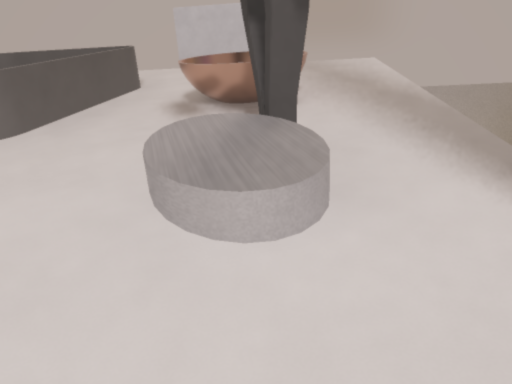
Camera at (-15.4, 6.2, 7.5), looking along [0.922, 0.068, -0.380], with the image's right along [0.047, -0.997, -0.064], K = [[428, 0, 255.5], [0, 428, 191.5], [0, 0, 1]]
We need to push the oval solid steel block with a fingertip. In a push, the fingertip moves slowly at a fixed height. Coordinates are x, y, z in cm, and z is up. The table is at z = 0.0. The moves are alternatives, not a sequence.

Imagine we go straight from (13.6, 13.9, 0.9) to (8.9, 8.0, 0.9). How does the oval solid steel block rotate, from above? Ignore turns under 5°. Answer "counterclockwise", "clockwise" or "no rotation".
clockwise

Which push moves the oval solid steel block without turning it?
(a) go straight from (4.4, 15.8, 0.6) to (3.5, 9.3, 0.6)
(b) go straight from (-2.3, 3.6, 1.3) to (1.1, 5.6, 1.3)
(b)

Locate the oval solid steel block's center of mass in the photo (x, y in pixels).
(232, 160)

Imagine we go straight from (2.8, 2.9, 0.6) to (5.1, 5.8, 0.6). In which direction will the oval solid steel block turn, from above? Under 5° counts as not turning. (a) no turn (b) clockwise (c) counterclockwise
c

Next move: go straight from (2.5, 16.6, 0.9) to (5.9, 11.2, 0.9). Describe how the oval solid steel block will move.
It slides, and turns clockwise by about 15° (seen from above).

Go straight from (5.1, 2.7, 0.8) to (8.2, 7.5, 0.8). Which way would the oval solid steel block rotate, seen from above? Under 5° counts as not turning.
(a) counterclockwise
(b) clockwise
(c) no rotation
a

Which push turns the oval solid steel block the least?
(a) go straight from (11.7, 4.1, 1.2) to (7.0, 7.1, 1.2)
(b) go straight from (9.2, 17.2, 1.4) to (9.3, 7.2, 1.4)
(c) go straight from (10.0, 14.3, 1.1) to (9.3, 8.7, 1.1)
(a)

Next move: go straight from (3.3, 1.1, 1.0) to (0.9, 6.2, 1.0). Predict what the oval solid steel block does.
It slides, and turns clockwise by about 25° (seen from above).

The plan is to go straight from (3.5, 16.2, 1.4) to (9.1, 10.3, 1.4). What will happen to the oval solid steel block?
It slides, and turns clockwise by about 35° (seen from above).

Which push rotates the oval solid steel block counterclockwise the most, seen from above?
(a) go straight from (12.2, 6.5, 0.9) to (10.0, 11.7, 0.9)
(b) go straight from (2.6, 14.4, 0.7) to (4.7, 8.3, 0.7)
(a)
